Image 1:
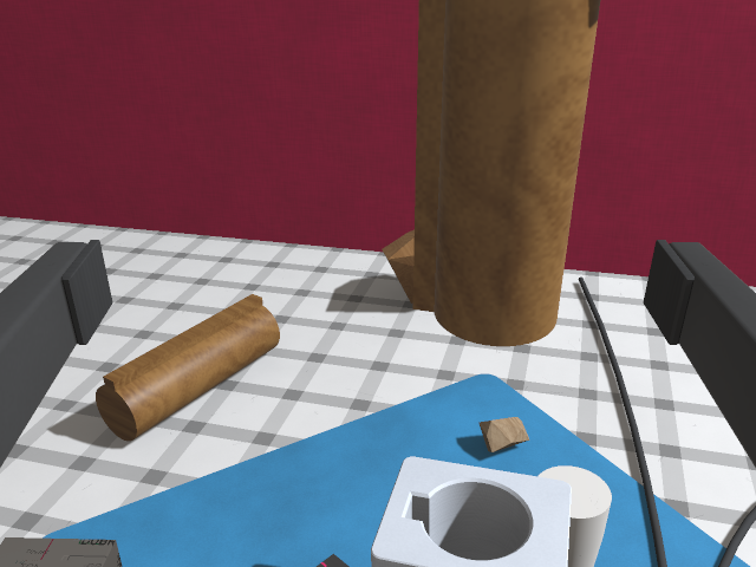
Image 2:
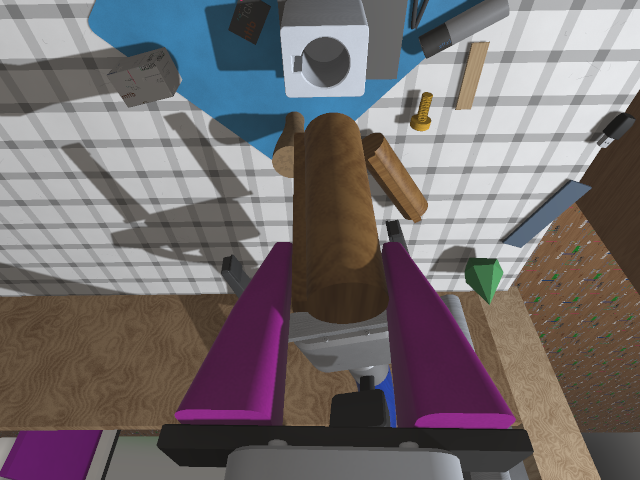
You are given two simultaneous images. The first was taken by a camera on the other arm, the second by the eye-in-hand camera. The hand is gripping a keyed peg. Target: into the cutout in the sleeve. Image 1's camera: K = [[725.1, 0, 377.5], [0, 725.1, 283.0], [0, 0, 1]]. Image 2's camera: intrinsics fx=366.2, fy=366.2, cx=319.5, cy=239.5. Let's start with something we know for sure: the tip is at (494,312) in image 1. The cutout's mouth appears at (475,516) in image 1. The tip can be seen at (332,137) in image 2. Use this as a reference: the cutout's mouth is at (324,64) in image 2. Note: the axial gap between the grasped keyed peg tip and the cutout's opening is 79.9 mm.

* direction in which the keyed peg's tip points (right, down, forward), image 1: [0.01, 0.87, 0.49]

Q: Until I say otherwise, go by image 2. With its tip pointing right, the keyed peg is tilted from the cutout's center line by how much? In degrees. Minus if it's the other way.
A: -2

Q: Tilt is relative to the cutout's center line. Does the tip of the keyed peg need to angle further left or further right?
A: Further right

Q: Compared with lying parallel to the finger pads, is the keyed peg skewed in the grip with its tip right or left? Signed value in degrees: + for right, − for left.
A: -3
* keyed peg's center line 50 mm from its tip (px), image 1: (510,127)
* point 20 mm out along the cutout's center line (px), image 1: (478,468)
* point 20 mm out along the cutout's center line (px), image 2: (325,76)

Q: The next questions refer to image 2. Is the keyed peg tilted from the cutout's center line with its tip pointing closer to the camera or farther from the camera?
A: closer
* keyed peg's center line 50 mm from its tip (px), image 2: (337,199)

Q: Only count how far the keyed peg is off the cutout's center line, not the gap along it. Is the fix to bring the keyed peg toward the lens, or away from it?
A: Toward the lens, 7.9 mm.
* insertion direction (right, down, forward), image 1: [0.02, 0.90, 0.44]
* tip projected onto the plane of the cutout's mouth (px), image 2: (329,75)
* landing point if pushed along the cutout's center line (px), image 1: (482,535)

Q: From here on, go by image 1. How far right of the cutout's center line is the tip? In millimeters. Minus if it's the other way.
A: 2.3
